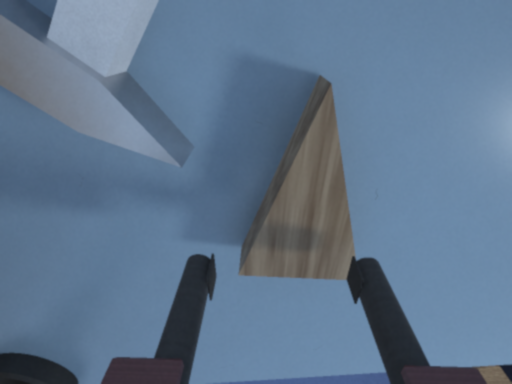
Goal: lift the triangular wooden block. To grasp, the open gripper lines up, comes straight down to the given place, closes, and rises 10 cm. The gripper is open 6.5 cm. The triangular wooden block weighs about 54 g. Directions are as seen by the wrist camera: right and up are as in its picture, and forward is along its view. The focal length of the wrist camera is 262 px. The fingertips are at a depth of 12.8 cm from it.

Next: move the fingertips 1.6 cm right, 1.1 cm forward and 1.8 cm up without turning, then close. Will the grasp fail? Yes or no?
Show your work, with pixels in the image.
Open fingertips: (248, 224) and (371, 226)
Their height above the table: 1.9 cm
Way in: clear.
The fingers overlap it by 0.5 cm from their tips.
Width at the pads: 5.2 cm
Once gripped, the pads press on it about 20° from head-on.
Weight: about 54 g
Center of mass: (303, 216), 0.1 cm horizontally from the middle of where it's gripped
The pads can hold that.
Answer: No

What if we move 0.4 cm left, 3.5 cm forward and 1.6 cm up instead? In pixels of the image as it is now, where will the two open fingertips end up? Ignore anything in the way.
(217, 223) and (321, 225)
